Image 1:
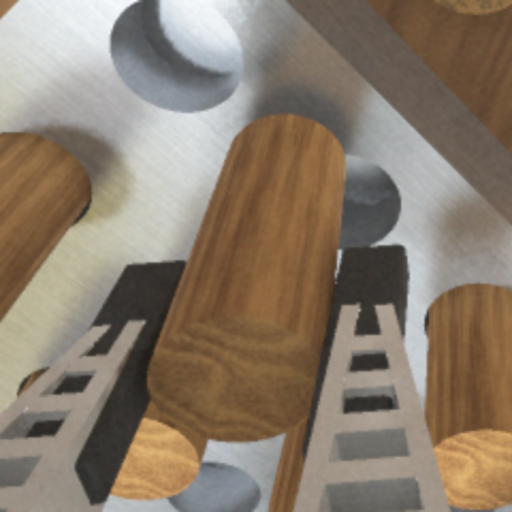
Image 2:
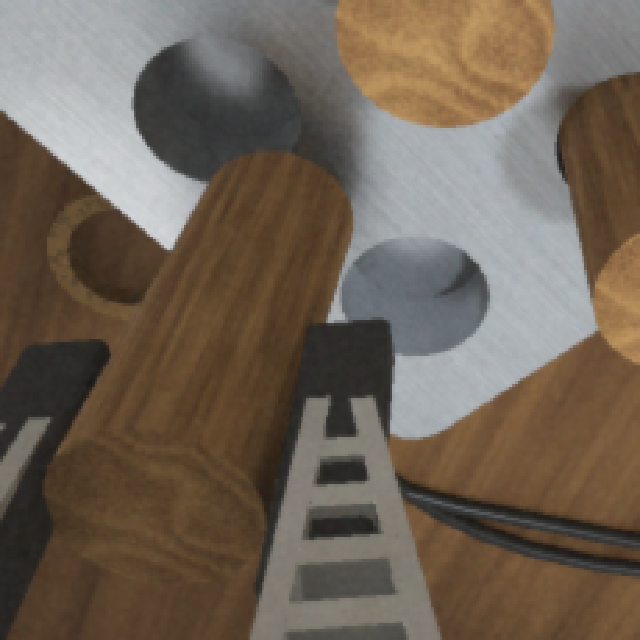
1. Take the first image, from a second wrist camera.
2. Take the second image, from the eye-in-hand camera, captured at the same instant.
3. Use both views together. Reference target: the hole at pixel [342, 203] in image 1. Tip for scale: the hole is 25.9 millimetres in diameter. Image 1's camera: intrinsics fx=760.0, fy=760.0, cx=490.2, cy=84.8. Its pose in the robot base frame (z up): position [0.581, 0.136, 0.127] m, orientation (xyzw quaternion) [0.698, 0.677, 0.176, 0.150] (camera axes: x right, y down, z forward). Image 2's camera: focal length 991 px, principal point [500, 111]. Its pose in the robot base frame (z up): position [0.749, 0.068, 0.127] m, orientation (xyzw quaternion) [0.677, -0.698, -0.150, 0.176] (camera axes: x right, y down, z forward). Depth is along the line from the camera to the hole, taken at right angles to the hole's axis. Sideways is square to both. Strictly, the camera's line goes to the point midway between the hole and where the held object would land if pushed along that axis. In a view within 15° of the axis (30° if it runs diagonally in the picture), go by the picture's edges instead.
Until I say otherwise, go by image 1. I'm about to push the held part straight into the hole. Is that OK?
Not yet. Tilt the held part's rear end 4 degrees to the left and 2 degrees further from the camera, pivoting on its tip. Move the held part 13.4 mm to the right and 11.1 mm further from the camera. Then push it straight in.
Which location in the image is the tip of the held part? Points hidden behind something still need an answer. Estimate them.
[287, 165]
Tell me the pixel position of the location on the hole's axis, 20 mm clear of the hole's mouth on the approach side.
[329, 263]
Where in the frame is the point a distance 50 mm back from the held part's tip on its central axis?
[246, 347]
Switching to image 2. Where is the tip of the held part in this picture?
[278, 216]
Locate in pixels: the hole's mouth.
[217, 113]
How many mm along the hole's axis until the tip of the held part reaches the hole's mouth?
6.9 mm
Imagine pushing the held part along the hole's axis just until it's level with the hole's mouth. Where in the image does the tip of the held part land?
[285, 193]
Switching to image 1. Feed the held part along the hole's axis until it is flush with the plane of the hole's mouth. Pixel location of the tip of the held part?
[293, 147]
